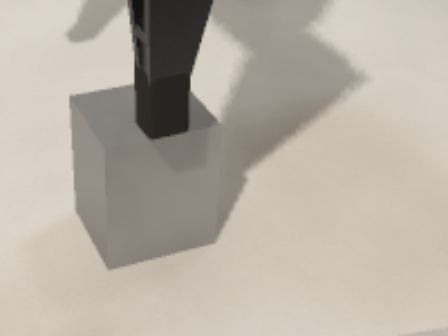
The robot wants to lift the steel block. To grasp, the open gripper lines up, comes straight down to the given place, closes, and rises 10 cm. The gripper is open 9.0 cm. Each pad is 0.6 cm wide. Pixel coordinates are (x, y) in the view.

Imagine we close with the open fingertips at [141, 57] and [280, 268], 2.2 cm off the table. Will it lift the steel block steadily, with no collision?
Yes.
